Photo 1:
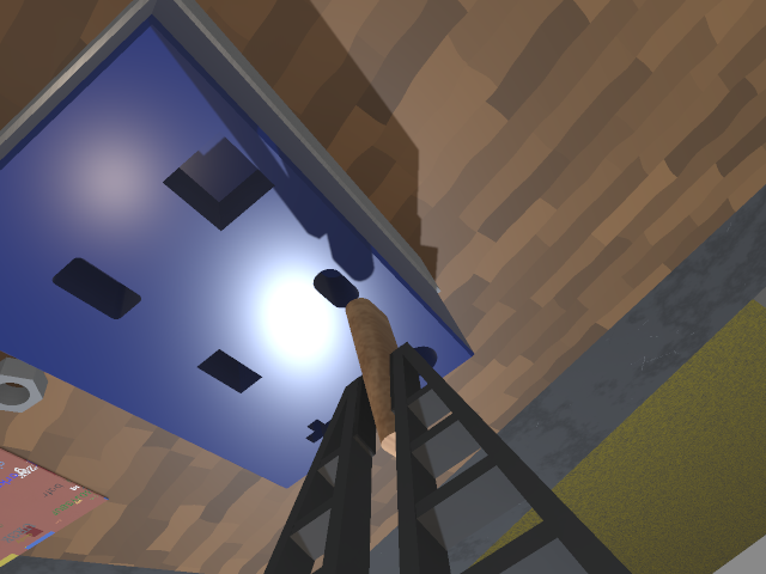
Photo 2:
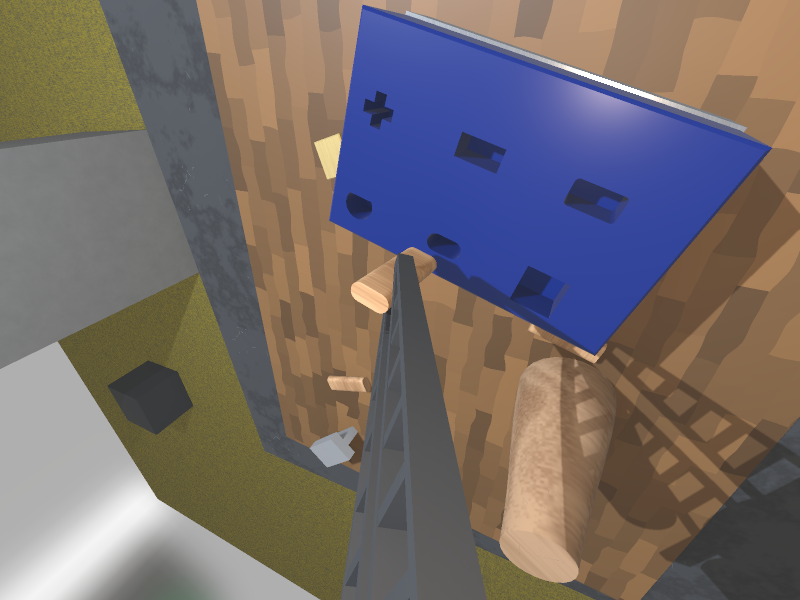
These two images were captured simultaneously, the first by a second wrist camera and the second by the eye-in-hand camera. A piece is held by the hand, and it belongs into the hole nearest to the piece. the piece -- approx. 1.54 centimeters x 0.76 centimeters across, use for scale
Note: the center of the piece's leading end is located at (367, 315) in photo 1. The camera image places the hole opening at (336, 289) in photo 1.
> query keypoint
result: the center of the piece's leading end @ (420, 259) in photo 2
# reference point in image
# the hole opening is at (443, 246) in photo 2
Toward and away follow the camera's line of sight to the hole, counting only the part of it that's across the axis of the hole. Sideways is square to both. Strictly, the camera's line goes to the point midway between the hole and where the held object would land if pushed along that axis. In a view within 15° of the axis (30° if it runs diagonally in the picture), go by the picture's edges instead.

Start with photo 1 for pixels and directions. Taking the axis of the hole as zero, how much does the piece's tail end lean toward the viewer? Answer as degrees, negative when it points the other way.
-4

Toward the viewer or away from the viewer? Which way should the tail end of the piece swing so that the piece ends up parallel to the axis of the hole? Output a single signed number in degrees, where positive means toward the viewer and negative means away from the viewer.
4
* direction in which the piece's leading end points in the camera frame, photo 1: [-0.23, -0.64, 0.74]

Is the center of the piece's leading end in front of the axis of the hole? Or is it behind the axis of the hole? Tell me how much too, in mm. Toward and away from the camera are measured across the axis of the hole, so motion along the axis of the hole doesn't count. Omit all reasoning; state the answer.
2.9 mm behind

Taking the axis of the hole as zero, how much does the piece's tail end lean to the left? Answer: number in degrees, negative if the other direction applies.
3

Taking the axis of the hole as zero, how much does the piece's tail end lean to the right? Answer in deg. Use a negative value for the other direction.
-3
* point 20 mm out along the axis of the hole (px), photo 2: (425, 264)
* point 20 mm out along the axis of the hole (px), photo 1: (352, 333)

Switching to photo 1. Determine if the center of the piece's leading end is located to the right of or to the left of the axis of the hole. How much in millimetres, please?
5.4 mm right

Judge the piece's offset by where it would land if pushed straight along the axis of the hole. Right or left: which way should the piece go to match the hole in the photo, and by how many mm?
Left, 5.4 mm
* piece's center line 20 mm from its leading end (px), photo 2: (399, 275)
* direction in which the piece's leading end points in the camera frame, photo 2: [0.46, -0.39, 0.80]
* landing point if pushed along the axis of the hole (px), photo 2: (431, 249)
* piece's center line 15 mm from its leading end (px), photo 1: (379, 355)
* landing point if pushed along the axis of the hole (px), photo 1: (356, 289)

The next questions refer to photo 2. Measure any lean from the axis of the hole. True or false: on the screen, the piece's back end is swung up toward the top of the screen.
True

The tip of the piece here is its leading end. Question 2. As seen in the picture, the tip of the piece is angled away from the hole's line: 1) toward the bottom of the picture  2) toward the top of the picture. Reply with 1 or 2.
1
